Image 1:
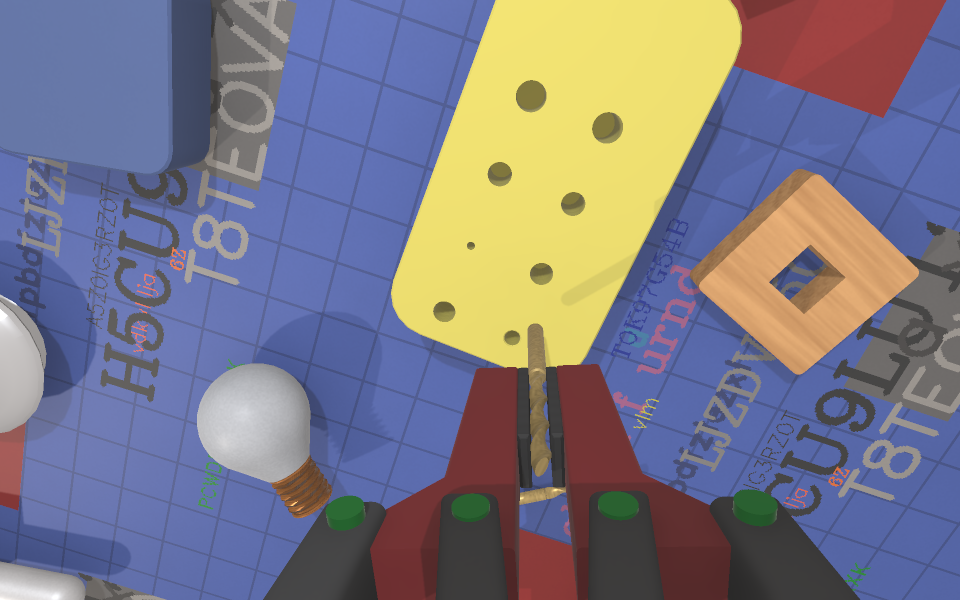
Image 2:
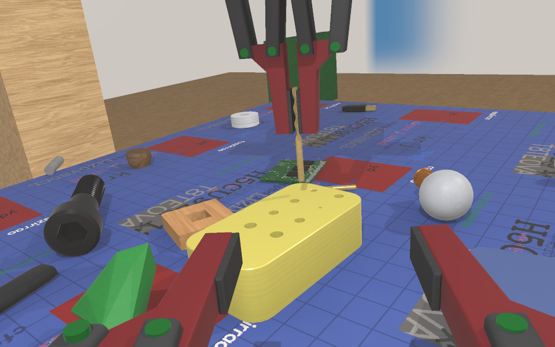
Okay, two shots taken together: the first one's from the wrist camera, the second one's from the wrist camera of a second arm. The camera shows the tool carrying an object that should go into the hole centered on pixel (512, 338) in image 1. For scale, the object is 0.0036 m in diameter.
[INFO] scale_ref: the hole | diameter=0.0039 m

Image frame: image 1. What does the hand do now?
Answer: Move the object 5 mm to the left and 5 mm further from the camera. Then push it straight in.
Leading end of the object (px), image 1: (535, 330)
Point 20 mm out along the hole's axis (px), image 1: (510, 375)
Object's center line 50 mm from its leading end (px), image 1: (541, 453)
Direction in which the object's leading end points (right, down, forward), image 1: [0.08, -0.33, 0.94]
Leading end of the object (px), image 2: (301, 181)
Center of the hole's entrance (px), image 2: (313, 190)
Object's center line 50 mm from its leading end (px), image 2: (295, 94)
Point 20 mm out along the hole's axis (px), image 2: (311, 158)
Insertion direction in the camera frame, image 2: [0.09, 0.93, 0.36]
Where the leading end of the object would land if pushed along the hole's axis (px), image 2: (302, 193)
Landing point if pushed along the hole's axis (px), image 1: (534, 317)

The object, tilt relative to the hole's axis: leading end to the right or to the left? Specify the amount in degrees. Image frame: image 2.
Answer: 0°
